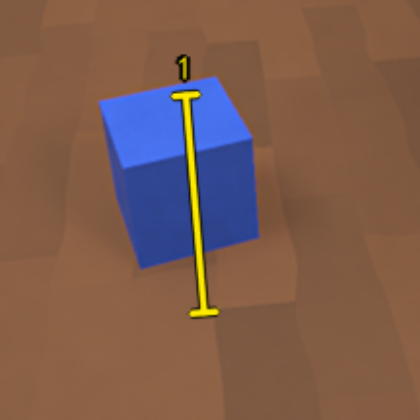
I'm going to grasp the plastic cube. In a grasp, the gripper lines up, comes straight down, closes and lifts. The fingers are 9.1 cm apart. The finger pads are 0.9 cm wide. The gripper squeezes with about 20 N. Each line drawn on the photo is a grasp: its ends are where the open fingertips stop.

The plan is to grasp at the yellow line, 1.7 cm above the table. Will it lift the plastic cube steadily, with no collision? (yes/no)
yes
